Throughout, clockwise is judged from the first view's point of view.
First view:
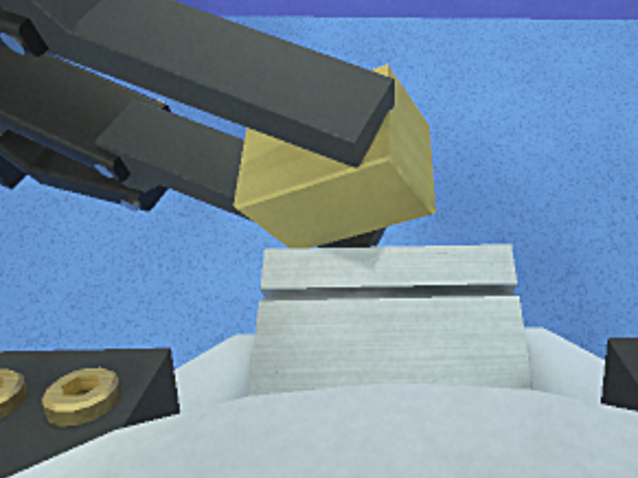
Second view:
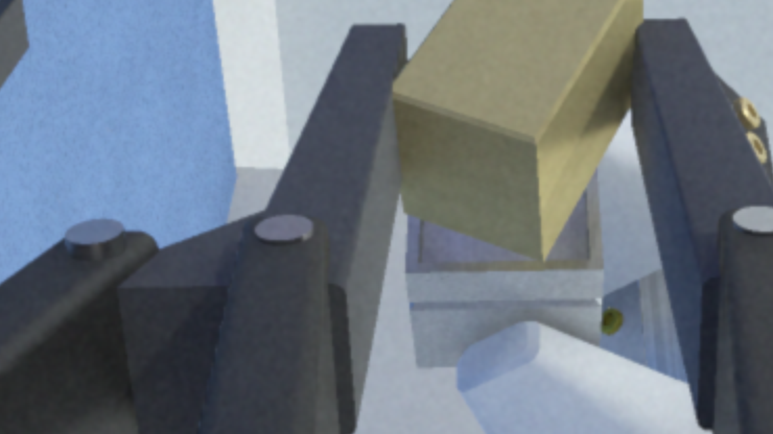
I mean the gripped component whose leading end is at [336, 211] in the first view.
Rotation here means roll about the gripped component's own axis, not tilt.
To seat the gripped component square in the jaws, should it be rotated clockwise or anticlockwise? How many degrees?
26° clockwise

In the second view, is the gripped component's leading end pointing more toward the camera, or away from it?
away
